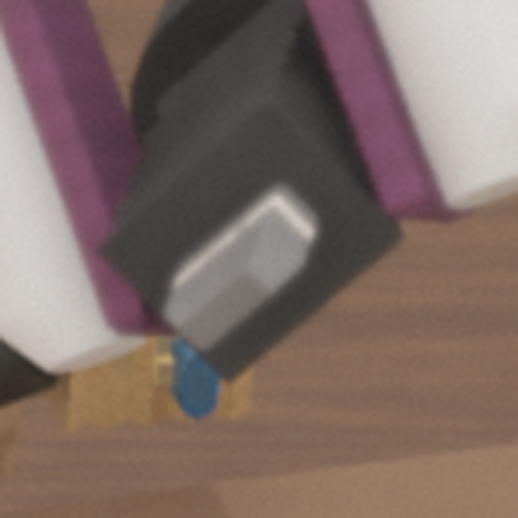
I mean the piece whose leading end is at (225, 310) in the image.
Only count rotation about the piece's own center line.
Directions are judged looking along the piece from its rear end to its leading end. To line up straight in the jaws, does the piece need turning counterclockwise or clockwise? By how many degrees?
counterclockwise, 17.0°
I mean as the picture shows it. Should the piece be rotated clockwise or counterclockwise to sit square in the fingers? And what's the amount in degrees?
clockwise, 17.0°
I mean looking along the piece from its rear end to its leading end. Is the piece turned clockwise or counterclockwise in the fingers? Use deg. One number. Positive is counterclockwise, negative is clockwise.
-17.0
